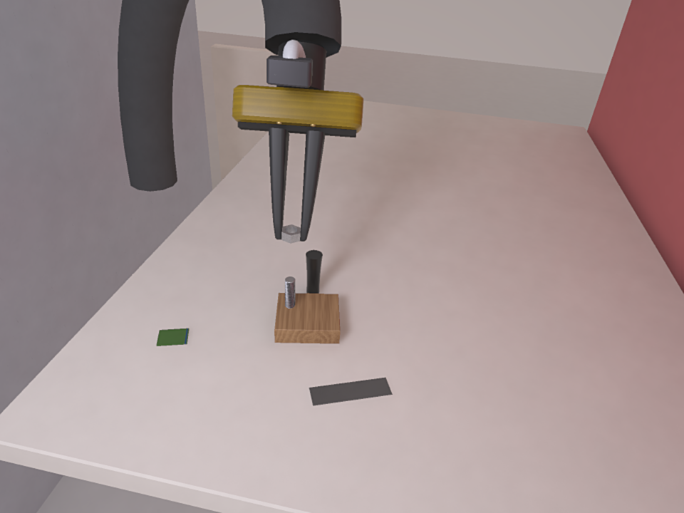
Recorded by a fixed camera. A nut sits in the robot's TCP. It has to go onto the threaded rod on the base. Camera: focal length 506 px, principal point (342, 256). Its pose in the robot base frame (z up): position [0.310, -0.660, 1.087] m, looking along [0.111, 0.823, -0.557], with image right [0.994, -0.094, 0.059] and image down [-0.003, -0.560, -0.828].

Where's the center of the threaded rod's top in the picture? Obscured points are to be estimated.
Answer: (290, 279)

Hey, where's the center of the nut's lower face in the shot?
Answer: (290, 238)

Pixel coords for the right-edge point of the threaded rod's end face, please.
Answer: (295, 279)

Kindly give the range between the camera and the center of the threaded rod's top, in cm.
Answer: 56.7 cm

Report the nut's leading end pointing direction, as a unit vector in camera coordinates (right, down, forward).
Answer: [-0.10, 0.82, 0.57]

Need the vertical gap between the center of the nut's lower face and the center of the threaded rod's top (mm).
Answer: 51.4 mm

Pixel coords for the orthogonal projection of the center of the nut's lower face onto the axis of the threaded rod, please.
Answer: (290, 240)

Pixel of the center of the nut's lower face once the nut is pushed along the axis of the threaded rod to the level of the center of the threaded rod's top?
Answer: (290, 276)

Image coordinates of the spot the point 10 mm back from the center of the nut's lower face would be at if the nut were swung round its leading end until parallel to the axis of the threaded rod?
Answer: (290, 229)

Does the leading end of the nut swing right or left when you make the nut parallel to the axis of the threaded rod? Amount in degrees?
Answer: right, 2.2°

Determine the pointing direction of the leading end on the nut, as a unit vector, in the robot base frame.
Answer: [-0.04, 0.02, -1.00]

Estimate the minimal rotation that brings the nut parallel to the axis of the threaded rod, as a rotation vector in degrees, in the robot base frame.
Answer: [-1, -2, 0]

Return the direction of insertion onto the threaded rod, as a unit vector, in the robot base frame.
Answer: [0.00, 0.00, -1.00]

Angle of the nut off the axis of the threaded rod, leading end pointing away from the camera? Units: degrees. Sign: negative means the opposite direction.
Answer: 1.0

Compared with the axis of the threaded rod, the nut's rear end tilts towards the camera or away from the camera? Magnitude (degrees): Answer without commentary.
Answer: towards, 1.0°

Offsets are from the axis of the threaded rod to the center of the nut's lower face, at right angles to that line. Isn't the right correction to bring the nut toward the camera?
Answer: Yes

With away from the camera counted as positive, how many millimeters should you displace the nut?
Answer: -4.6 mm

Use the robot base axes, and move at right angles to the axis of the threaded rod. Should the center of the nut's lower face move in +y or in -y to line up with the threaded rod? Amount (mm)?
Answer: -y, 4.6 mm
